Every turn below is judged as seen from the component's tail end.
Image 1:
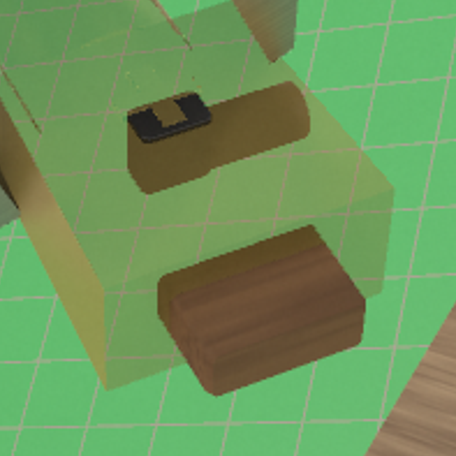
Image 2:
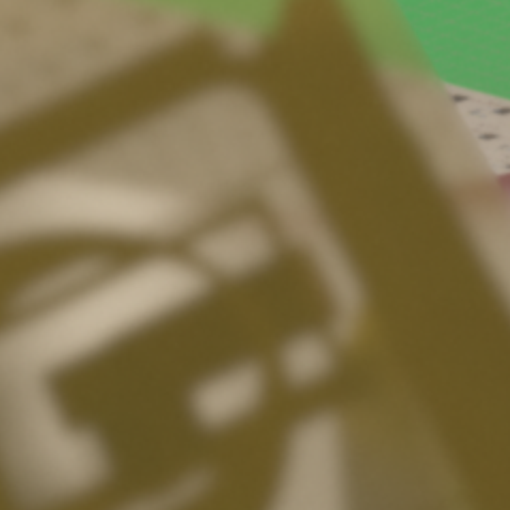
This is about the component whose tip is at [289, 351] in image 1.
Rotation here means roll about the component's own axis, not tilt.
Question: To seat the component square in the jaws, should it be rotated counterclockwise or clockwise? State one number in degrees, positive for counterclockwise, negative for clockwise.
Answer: -25
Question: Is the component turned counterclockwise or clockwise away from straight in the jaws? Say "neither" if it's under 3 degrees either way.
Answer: Counterclockwise
